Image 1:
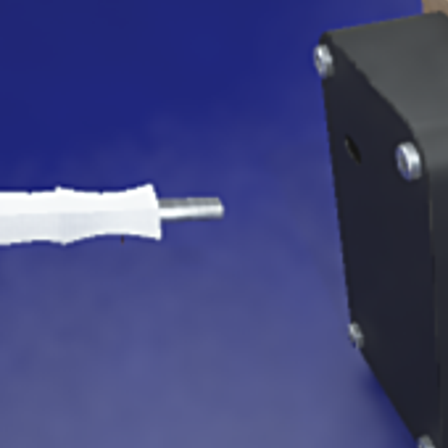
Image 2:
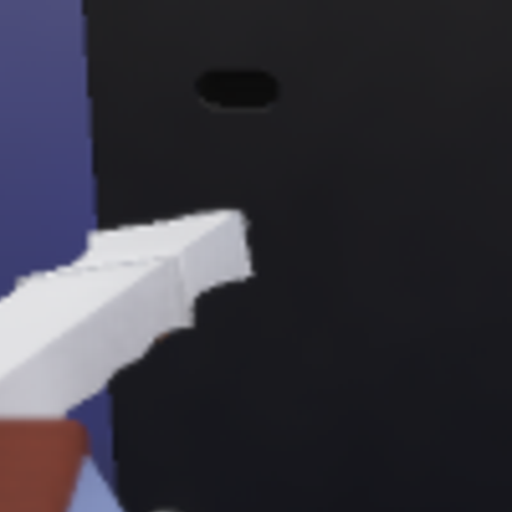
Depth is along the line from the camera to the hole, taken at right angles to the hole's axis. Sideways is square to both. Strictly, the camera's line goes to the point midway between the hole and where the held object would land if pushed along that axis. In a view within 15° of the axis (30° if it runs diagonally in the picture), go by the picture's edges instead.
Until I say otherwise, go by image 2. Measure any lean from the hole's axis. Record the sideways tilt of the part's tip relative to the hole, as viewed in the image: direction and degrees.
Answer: Right, 10°

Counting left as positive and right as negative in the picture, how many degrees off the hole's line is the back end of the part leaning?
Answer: 10°

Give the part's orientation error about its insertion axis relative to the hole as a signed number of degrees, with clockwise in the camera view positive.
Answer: -12°

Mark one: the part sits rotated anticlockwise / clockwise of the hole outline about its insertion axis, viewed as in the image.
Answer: anticlockwise

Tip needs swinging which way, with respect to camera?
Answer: Toward the camera.

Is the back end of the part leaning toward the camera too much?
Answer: Yes

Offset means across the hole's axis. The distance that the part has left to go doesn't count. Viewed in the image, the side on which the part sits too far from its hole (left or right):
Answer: Right

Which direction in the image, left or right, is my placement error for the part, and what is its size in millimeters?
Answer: Right, 3.8 mm

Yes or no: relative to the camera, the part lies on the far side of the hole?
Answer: Yes

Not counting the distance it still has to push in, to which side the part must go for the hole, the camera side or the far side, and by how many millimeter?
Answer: To the camera side, 2.3 mm.

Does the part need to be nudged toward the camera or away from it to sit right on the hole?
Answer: Toward it
